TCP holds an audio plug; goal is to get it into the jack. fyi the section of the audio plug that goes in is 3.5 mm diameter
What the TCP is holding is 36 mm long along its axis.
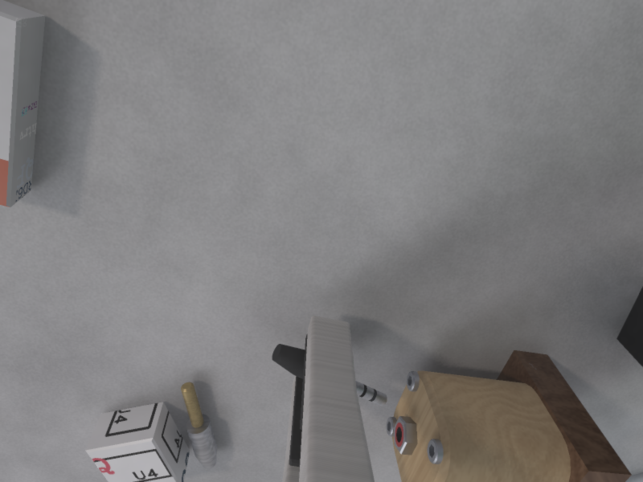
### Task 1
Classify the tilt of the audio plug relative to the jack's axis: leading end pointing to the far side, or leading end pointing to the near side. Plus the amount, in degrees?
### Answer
Far side, 16°
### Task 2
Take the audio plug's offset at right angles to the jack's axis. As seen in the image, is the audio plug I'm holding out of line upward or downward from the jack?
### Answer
upward
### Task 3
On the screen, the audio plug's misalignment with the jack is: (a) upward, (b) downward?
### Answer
(a) upward
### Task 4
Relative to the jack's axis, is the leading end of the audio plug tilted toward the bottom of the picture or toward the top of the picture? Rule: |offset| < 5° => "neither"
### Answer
Down
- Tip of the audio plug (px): (384, 400)
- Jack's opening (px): (399, 434)
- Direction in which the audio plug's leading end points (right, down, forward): [0.83, 0.46, 0.32]
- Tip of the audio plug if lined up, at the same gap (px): (380, 432)
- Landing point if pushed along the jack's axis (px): (403, 402)
